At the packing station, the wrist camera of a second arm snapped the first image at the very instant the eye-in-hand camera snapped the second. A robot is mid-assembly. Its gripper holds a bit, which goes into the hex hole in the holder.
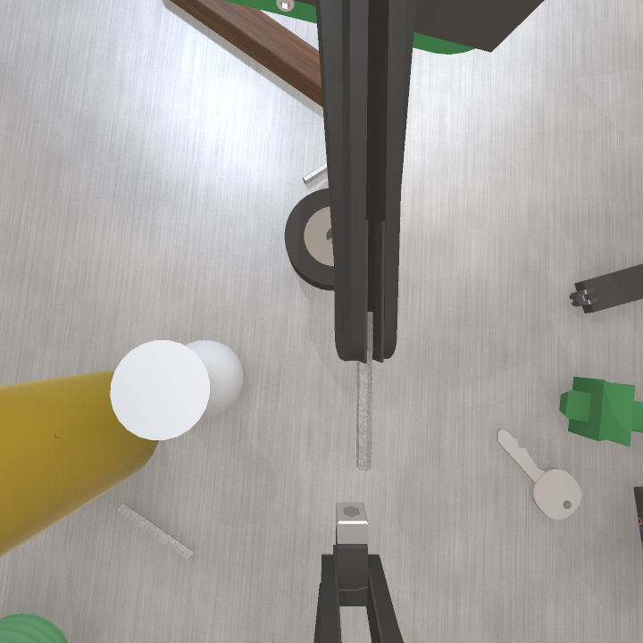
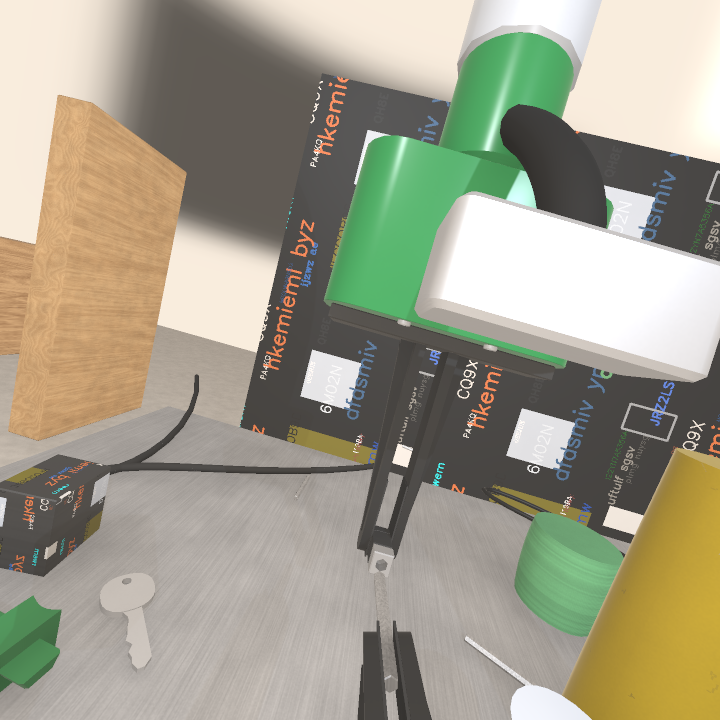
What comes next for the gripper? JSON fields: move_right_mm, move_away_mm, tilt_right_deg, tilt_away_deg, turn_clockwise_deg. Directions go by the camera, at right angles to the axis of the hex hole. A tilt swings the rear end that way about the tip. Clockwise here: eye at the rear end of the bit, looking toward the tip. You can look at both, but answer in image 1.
{"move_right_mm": -3.2, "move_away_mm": 3.1, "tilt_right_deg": 0, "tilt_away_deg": 0, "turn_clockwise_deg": 13}
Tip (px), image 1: (363, 467)
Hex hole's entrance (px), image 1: (351, 511)
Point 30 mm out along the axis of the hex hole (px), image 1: (351, 402)
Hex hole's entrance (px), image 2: (381, 565)
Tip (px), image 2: (379, 576)
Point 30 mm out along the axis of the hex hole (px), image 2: (388, 623)
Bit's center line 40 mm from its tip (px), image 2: (390, 684)
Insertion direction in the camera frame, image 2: [-0.01, 0.02, 1.00]
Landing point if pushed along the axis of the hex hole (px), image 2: (376, 554)
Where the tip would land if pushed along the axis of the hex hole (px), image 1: (363, 520)
